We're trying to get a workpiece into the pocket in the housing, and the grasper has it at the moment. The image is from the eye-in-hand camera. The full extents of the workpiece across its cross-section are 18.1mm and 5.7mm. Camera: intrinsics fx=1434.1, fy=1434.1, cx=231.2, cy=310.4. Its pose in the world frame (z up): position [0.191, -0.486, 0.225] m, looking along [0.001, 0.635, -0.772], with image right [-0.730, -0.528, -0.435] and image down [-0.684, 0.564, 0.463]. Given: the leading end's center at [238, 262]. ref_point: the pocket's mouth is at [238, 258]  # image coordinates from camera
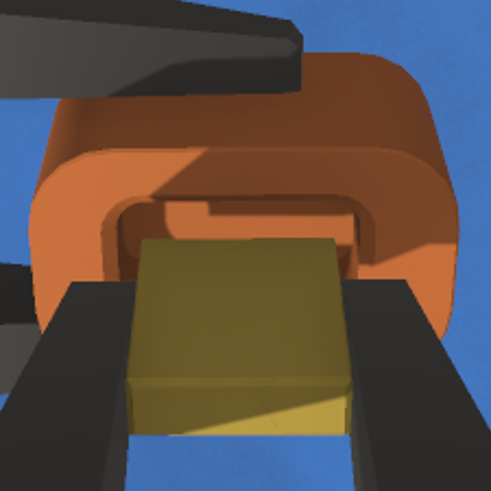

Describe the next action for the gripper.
It's lined up and straight, so push it straight in.
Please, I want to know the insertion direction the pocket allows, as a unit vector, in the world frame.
[0.36, 0.24, -0.90]
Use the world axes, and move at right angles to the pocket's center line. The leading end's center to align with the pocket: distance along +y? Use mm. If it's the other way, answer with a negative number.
0.0
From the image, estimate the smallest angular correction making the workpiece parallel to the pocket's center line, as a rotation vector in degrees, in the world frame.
[0, 0, 0]
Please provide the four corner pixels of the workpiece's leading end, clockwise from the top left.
[145, 240], [330, 238], [329, 284], [147, 285]
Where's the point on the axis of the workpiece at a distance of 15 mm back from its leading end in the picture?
[238, 349]
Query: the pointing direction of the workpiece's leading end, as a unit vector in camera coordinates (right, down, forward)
[0.00, -0.53, 0.85]
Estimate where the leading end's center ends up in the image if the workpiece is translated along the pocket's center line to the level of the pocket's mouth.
[238, 258]
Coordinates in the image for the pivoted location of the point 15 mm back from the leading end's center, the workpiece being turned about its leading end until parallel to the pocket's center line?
[238, 349]
